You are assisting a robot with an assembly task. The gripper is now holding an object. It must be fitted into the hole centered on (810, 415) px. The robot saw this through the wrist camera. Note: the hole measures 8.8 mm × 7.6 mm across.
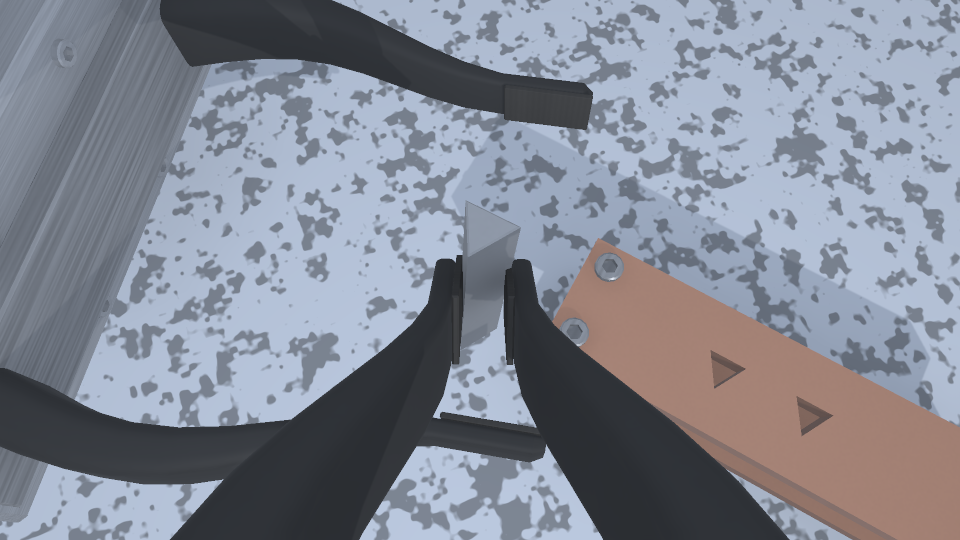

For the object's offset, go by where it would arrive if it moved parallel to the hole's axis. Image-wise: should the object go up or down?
Down

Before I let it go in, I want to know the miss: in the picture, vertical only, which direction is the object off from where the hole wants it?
Up

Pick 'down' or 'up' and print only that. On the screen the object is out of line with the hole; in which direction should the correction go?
down

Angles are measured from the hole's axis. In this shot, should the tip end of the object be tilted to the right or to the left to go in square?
It should be tilted to the right.

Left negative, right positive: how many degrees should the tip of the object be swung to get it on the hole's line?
3°

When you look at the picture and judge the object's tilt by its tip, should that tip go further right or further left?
The tip should go further right.

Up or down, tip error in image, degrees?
Down 5°

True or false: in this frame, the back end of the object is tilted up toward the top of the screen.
True

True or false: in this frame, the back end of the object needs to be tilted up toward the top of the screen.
False

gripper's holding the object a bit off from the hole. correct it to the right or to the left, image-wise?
to the right

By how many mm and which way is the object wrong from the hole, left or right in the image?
74.6 mm left

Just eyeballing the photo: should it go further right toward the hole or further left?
It should go further right.
